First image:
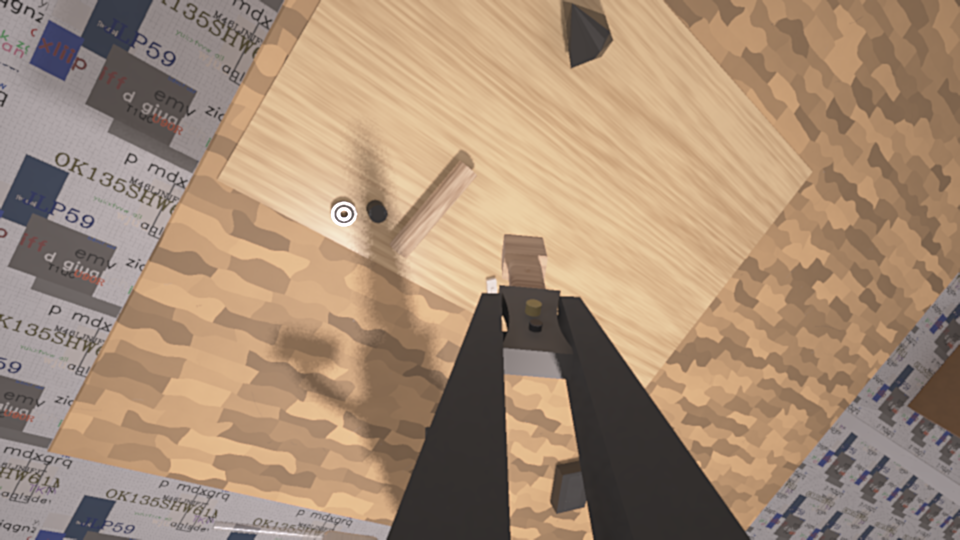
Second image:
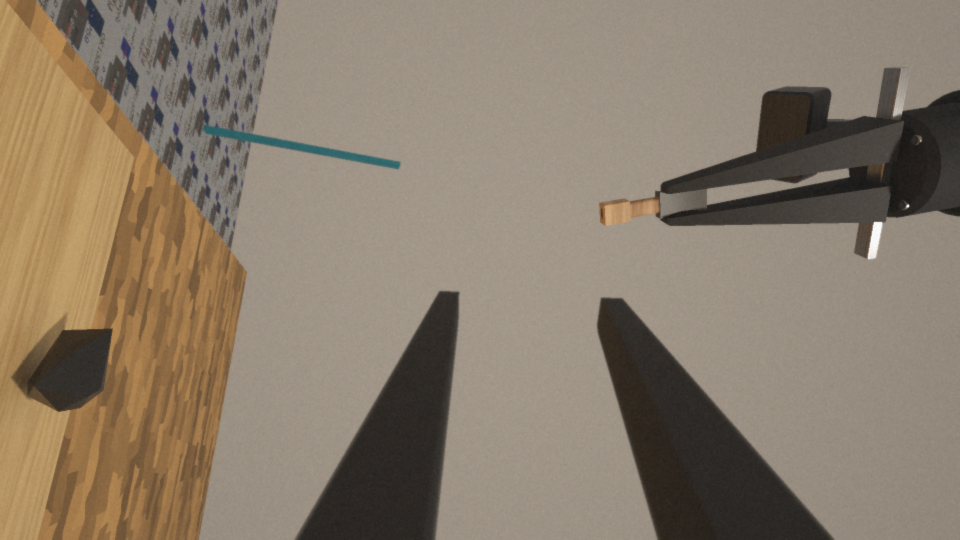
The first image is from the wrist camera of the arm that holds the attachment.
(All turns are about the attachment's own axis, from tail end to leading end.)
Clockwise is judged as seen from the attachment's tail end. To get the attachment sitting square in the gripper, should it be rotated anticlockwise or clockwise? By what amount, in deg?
anticlockwise, 3°
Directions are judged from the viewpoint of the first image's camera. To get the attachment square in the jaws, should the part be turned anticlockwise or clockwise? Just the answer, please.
anticlockwise
